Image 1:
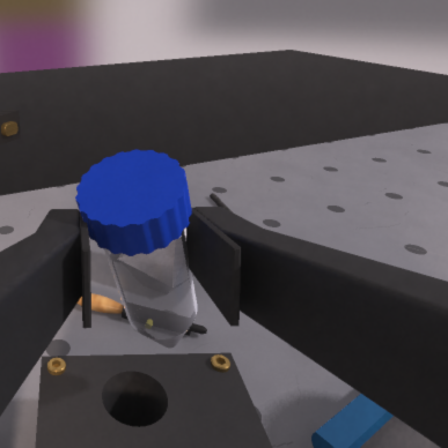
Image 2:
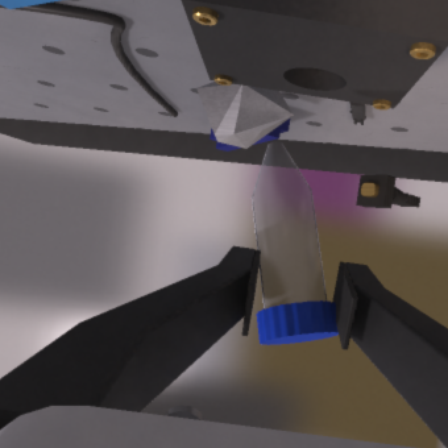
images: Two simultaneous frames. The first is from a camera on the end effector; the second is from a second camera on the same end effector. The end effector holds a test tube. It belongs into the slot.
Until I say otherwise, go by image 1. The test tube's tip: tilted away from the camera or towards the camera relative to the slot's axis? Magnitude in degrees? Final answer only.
18.7 degrees away
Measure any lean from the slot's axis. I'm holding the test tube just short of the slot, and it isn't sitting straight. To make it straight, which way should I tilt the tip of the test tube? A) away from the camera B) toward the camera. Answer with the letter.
B
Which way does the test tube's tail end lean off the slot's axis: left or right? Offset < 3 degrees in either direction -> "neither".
Left
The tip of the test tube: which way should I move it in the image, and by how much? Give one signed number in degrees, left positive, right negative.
10.7°
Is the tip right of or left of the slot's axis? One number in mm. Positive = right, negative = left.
10
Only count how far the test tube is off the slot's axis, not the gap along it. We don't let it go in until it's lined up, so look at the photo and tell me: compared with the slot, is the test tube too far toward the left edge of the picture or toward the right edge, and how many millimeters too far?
Toward the right edge, 10 mm
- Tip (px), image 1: [169, 340]
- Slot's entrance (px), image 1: [134, 397]
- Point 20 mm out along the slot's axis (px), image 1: [136, 348]
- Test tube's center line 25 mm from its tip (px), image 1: [156, 290]
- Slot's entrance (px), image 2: [314, 79]
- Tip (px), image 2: [275, 145]
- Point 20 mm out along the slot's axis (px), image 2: [306, 141]
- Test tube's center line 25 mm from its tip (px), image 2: [284, 217]
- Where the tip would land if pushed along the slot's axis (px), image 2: [285, 75]
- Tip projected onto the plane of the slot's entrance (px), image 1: [165, 396]
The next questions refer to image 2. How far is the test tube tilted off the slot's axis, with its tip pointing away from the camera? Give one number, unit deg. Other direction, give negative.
16.0
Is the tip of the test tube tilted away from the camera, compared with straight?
Yes
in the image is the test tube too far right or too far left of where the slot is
too far left
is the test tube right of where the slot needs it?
no
